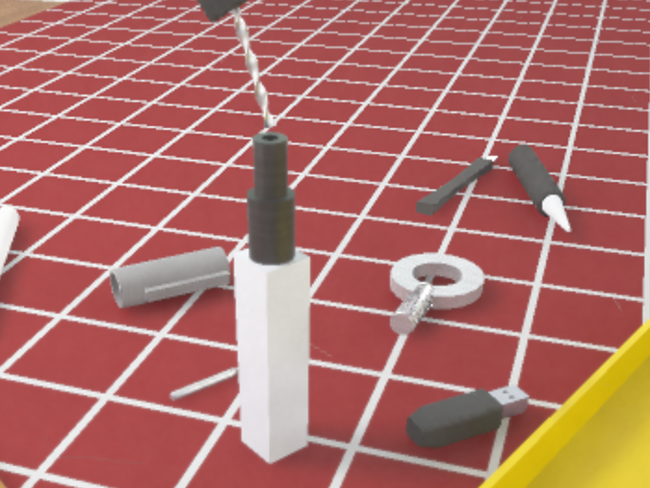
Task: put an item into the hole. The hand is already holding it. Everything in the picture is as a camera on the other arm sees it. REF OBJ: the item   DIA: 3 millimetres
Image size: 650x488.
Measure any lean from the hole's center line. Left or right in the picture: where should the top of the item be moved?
Right
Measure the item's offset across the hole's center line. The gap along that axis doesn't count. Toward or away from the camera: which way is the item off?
Away from the camera
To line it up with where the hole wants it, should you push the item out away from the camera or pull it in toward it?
Pull in
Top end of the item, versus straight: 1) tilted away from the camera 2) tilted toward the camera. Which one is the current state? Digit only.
1
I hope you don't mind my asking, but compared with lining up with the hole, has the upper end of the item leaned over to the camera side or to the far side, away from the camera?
Far side
